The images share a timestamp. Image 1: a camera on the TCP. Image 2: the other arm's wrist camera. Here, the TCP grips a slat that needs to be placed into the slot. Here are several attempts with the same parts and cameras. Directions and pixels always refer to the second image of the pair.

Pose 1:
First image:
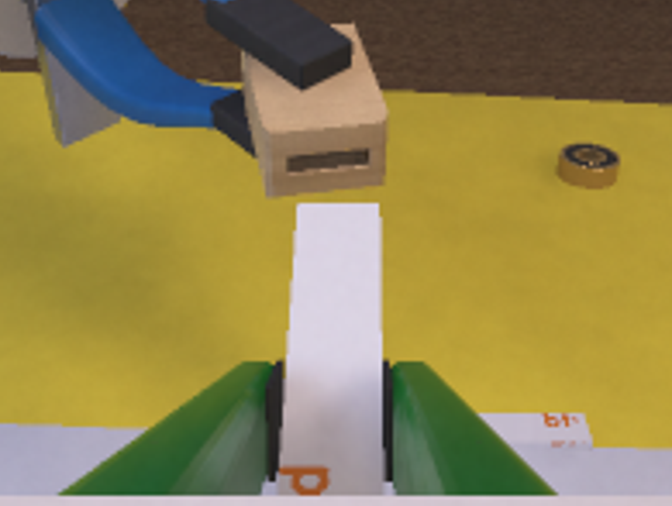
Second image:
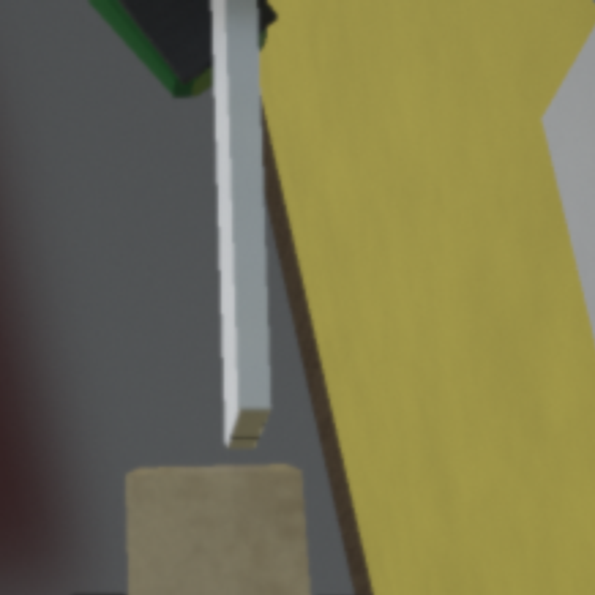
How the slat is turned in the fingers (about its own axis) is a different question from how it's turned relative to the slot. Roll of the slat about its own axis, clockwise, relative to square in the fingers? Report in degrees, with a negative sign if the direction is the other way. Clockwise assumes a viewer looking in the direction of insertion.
0.0

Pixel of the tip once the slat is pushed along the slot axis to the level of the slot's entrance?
(252, 511)

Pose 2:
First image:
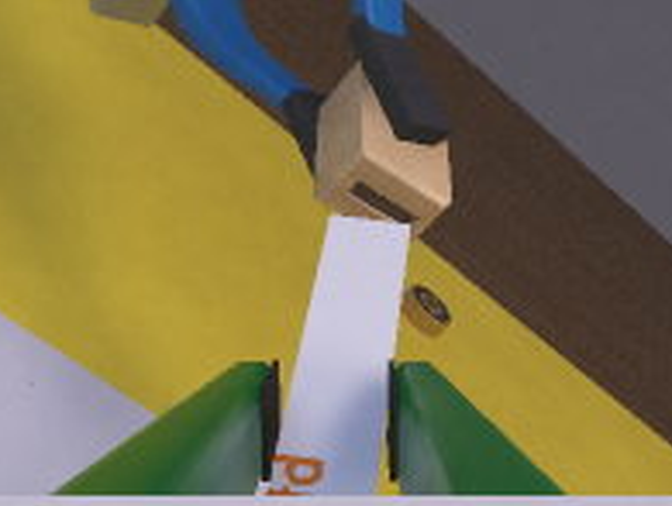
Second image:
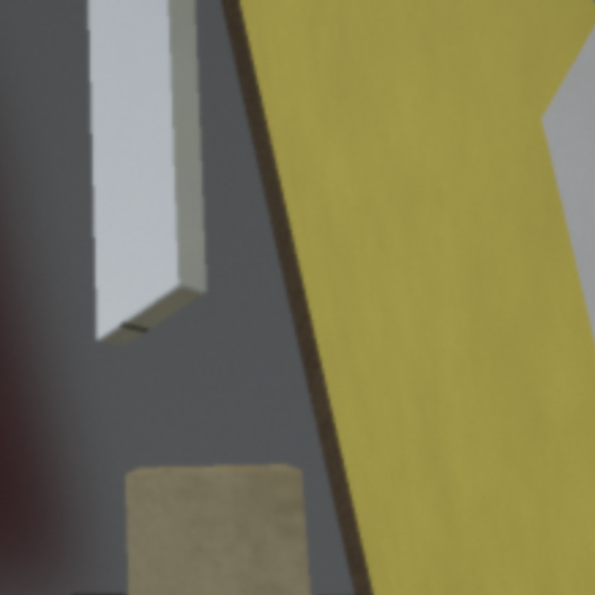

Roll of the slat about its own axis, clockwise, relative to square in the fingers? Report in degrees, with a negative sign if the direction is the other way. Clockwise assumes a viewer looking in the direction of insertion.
4.1

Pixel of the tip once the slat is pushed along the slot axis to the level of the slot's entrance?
(155, 479)
